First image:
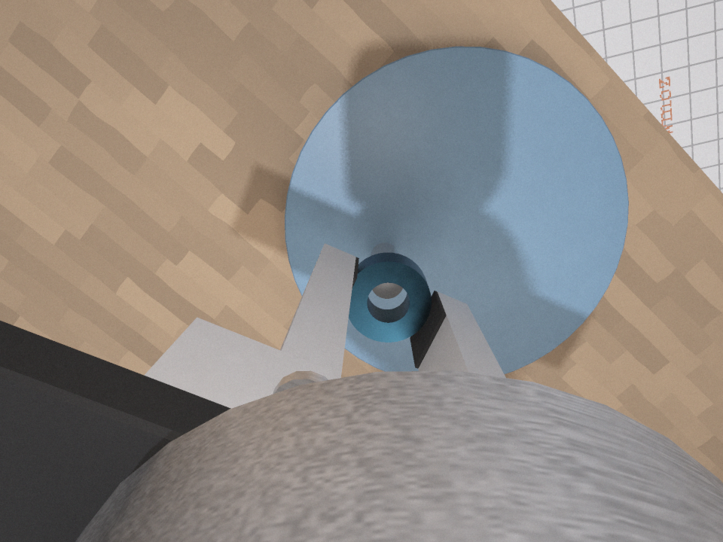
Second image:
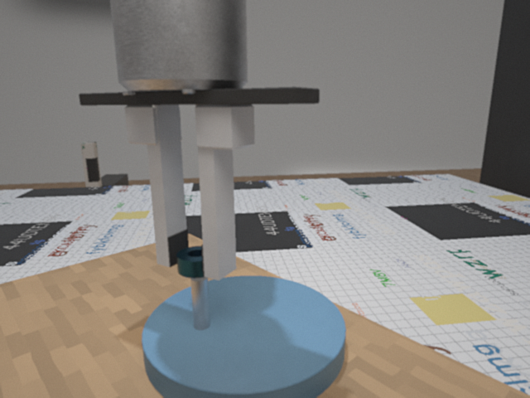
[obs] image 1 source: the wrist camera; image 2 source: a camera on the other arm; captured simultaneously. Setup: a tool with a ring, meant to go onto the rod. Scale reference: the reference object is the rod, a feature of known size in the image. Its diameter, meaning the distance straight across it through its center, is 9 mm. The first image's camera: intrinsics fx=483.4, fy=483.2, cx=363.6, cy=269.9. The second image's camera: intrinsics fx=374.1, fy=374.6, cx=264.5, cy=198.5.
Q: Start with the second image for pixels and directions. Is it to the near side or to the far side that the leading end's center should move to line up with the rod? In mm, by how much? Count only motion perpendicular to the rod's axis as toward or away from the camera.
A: Far side, 0.5 mm
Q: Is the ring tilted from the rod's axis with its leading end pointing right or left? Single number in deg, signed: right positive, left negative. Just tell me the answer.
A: 0
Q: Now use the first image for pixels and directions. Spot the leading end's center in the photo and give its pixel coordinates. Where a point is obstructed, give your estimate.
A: (387, 290)
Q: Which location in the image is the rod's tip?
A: (387, 283)
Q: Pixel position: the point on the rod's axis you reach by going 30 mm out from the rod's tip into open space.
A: (391, 327)
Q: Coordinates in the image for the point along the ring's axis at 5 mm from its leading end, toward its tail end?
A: (387, 297)
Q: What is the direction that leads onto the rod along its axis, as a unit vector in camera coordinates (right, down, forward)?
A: [0.02, -0.29, 0.96]
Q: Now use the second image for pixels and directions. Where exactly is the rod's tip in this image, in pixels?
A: (199, 277)
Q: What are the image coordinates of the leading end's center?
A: (198, 269)
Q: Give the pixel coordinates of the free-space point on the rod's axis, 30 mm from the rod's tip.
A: (196, 222)
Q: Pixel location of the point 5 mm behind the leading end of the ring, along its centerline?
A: (197, 260)
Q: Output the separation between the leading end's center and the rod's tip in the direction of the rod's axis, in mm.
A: 4.8 mm
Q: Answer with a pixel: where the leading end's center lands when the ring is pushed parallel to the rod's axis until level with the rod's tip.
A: (198, 278)
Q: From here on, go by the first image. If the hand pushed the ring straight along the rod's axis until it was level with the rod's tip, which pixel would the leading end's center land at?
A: (386, 285)
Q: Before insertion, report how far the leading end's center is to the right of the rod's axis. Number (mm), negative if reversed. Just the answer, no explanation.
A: -0.2
